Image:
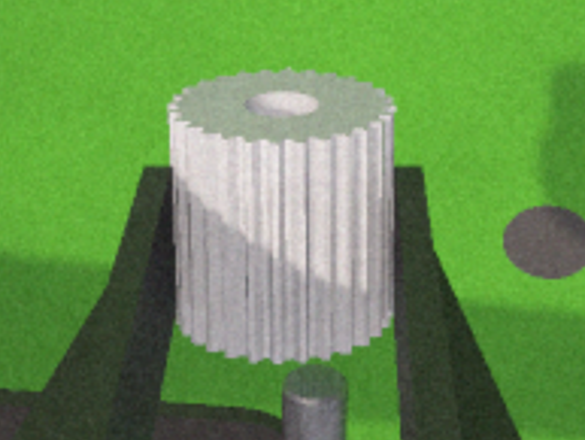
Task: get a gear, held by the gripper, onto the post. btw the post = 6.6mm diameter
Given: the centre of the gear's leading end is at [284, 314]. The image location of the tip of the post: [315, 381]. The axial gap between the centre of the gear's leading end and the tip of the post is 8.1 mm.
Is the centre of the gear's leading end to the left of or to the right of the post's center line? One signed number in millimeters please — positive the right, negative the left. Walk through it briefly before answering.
Leading end at [284, 314], post at [315, 381]
Gap along the axis ≈ 8.1 mm
Pushed straight on, it lands at [284, 381]
Its miss has a component of 30.4 px to the left
Scale that way ≈ 10.16 px/mm
Offset = 30.4 / 10.16 = 3.0 mm
Answer: -3.0
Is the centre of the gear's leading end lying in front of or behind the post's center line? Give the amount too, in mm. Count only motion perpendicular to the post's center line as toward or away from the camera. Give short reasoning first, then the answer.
Leading end at [284, 314], post at [315, 381]
Gap along the axis ≈ 8.1 mm
Pushed straight on, it lands at [284, 381]
Its miss has a component of 0.3 px toward the viewer
Scale that way ≈ 6.13 px/mm
Offset = 0.3 / 6.13 = 0.0 mm
Answer: 0.0 mm
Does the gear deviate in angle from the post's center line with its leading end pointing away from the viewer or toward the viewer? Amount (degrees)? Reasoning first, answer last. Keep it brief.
If it were straight, the gear would be seen about 55° from end-on
It's seen about 64° from end-on
Its tail end leans 64 - 55 = 9° away from the viewer, so its leading end points toward the viewer
Answer: 9° toward
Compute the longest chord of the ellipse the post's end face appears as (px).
58
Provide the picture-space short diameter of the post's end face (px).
35
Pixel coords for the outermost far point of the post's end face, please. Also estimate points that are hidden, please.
[314, 364]
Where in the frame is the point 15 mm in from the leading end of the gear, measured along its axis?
[282, 168]
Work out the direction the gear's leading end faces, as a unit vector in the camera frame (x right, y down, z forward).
[0.00, 0.93, 0.38]
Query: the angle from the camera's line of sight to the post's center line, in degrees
53
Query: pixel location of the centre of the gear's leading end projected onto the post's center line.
[315, 313]
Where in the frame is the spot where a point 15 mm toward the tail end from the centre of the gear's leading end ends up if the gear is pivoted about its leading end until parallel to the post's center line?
[283, 179]
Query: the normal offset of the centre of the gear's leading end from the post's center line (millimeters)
3.0
